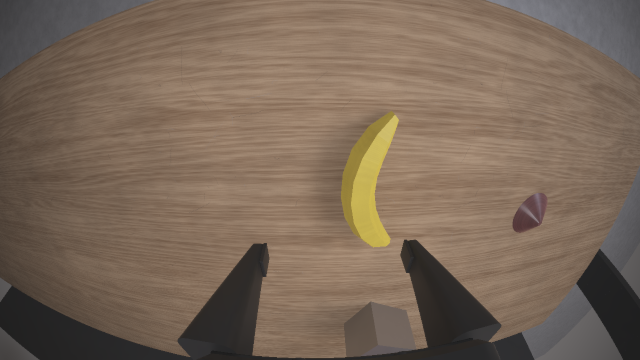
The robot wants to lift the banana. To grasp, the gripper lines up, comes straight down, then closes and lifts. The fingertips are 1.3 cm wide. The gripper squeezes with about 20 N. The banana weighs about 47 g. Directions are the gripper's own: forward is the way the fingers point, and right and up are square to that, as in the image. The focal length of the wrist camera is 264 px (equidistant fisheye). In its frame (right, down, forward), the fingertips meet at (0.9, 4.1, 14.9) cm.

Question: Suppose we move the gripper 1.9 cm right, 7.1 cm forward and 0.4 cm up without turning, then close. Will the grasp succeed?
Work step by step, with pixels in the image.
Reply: Open fingertips: (304, 183) and (401, 182)
Their height above the table: 0.6 cm
Way in: clear.
The fingers overlap it by 1.8 cm from their tips.
Width at the pads: 2.6 cm
Once gripped, the pads press on it head-on.
Weight: about 47 g
Center of mass: (366, 193), 1.0 cm horizontally from the middle of where it's gripped
The pads can hold that.
Answer: Yes.
